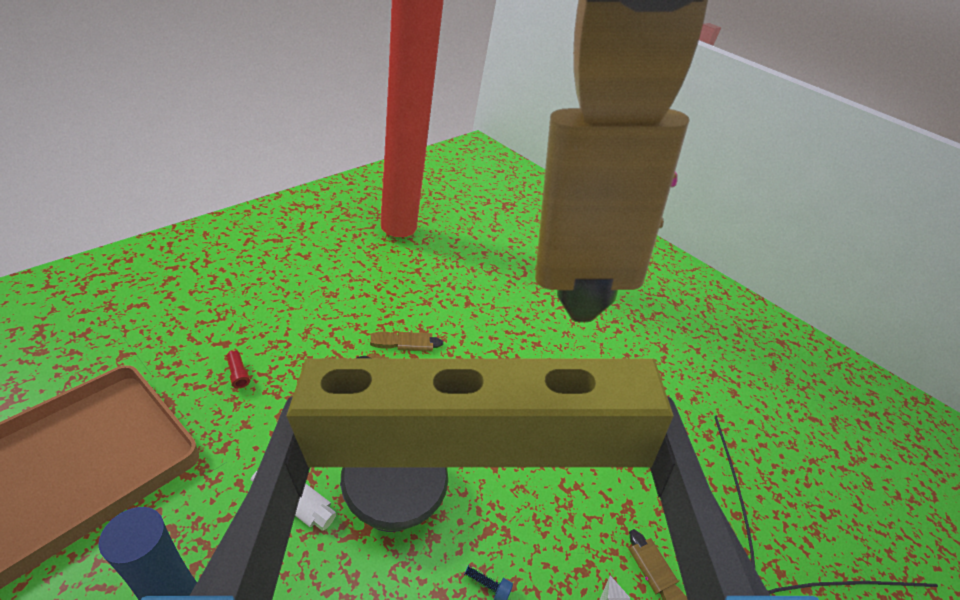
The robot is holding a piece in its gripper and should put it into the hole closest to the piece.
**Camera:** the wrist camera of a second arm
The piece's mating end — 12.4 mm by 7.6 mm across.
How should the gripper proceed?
It's lined up and straight, so slide it straight in.
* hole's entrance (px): [570, 381]
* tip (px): [582, 317]
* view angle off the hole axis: 40°
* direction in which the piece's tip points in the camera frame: [0.00, 0.74, 0.68]
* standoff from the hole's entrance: 22.1 mm
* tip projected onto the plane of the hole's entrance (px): [570, 381]
